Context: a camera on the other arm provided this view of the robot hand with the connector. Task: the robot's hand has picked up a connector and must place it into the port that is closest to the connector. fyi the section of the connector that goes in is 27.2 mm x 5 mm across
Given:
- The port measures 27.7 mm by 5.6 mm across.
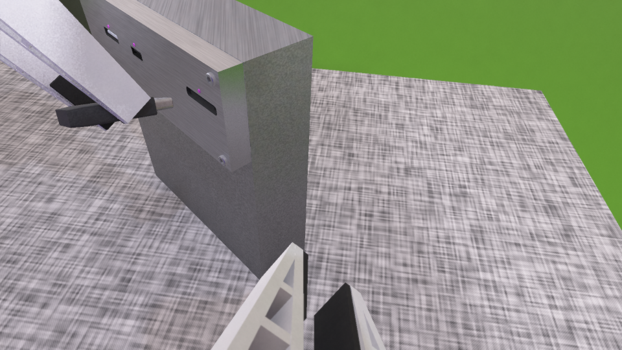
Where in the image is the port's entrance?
(201, 100)
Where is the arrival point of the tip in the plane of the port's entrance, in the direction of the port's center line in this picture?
(194, 90)
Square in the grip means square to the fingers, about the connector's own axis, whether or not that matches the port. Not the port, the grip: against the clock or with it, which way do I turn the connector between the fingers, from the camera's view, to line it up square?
against
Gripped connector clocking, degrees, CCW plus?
-7°
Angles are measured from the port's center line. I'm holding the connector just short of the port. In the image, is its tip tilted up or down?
Down
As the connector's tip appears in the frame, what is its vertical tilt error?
Tip tilted down
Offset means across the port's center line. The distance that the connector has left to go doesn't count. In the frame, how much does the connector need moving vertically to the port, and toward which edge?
6 mm, toward the bottom edge
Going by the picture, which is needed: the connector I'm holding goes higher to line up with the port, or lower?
lower
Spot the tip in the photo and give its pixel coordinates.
(162, 102)
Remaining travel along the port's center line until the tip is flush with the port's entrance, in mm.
18 mm
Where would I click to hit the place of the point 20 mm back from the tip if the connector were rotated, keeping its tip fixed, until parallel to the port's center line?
(122, 118)
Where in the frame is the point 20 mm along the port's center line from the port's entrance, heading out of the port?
(165, 115)
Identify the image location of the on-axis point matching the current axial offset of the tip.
(169, 113)
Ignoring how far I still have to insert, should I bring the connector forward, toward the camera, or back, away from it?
I should bring it forward.
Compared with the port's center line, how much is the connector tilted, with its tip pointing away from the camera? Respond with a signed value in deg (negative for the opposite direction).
1
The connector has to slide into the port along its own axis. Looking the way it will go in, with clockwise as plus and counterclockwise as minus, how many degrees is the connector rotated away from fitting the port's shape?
-26°
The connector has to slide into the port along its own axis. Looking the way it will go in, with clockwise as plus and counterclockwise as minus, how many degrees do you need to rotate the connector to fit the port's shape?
+26°
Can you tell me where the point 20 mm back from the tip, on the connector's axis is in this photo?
(119, 109)
